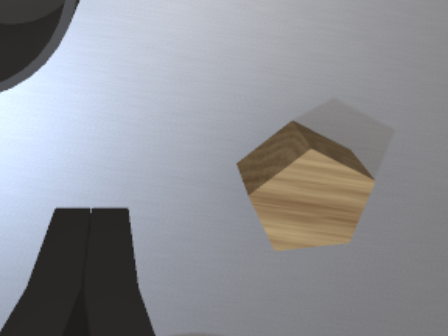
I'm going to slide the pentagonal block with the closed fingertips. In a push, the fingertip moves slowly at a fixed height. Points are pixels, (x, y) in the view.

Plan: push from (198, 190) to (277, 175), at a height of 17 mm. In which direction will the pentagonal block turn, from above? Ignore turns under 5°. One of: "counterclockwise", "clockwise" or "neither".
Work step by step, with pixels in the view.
In the view, it goes mostly right.
The center of mass is at (302, 187). Projected to the push's height, it's at (304, 191).
The push's line passes above the center of mass.
Pushing right, above the center of mass, turns it clockwise.
Answer: clockwise
